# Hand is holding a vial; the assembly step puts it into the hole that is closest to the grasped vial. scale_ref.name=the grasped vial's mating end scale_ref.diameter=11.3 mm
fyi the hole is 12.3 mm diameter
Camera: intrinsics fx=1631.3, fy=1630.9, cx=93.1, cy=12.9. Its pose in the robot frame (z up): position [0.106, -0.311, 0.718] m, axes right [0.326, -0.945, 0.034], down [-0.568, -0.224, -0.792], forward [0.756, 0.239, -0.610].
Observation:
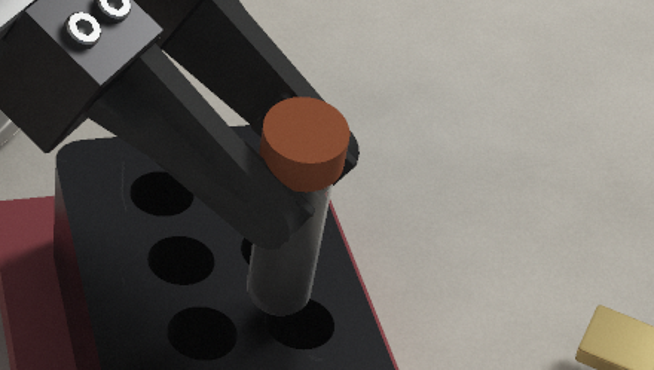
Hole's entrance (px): [299, 322]
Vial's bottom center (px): [278, 291]
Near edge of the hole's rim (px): [295, 348]
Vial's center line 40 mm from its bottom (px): [303, 145]
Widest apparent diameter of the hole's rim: 71 px
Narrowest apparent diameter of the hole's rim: 52 px
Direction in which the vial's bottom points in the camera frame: [-0.02, 0.70, 0.72]
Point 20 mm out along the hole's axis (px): [312, 241]
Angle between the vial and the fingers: 66.9 degrees
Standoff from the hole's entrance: 4.3 mm
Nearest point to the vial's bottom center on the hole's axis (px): [302, 305]
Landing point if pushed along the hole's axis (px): [275, 308]
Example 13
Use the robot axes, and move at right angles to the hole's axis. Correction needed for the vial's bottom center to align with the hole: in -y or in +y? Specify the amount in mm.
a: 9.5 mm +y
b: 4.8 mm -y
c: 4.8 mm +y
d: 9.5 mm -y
b
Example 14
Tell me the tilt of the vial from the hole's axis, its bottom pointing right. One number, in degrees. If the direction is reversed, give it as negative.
-0.9
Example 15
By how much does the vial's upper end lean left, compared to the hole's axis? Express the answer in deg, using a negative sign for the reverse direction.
-0.9
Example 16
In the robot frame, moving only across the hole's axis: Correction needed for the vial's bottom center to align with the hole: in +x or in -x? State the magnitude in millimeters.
-x, 1.8 mm
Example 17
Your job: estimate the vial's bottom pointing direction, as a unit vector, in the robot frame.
[0.14, 0.03, -0.99]
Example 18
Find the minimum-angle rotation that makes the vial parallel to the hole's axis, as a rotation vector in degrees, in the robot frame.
[-2, 8, 0]
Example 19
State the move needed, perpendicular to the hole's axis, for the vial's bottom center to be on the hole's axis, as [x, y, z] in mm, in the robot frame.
[-1.8, -4.8, 0.0]
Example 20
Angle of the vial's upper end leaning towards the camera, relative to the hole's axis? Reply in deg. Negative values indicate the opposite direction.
8.1
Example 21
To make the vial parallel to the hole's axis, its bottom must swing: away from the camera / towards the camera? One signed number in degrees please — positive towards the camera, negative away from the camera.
8.1
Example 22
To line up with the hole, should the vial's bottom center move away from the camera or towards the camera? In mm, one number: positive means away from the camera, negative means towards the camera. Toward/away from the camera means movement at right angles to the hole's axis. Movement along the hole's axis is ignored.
-2.3
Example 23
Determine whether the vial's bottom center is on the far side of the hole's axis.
Yes
